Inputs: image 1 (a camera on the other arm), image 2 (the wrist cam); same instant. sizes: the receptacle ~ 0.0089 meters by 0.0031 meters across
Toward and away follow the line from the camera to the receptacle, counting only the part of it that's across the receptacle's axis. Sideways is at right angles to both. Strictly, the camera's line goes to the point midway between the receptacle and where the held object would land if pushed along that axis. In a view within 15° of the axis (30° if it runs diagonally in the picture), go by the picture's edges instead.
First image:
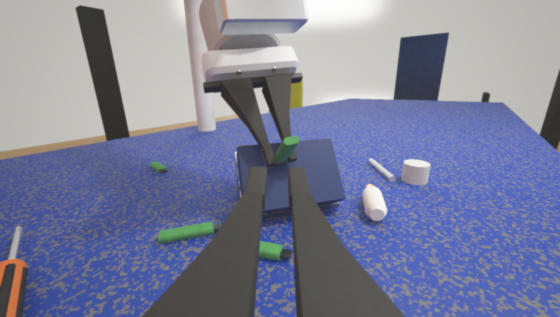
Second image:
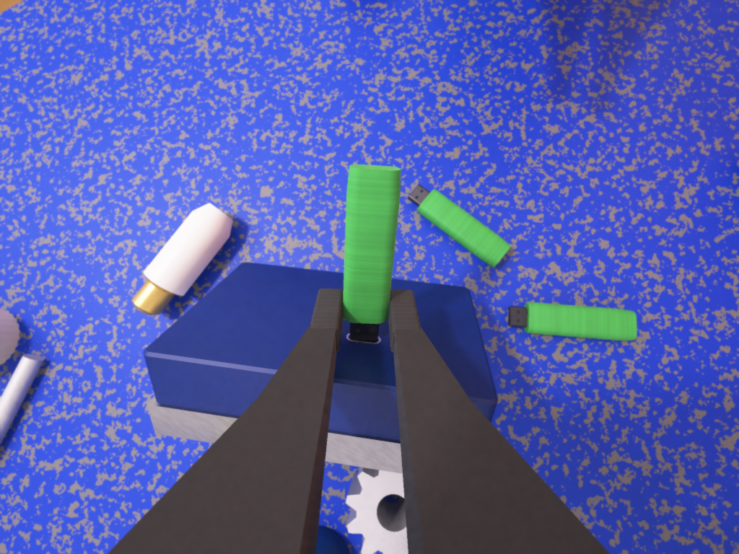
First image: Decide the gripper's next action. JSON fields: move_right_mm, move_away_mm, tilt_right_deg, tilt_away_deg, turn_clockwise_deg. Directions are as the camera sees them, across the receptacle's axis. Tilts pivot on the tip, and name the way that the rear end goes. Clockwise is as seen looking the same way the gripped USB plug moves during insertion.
{"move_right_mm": 0.0, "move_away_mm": 0.1, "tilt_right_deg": 0, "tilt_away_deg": 0, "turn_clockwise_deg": 8}
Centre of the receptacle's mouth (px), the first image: (278, 161)
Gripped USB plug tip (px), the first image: (278, 161)
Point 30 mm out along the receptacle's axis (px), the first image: (286, 149)
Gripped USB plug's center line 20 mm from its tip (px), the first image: (283, 153)
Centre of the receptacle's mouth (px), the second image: (363, 338)
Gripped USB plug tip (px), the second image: (363, 337)
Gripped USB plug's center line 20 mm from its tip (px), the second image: (367, 276)
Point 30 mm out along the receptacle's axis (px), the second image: (370, 242)
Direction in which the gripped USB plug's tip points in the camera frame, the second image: [-0.06, 0.89, 0.44]
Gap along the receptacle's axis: 0.2 mm
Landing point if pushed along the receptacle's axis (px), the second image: (363, 338)
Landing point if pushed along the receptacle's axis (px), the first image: (278, 161)

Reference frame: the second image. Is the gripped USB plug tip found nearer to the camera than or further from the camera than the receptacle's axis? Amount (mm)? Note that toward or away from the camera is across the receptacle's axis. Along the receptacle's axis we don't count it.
0.1 mm further

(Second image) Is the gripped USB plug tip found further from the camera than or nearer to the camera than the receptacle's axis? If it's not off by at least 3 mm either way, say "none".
none
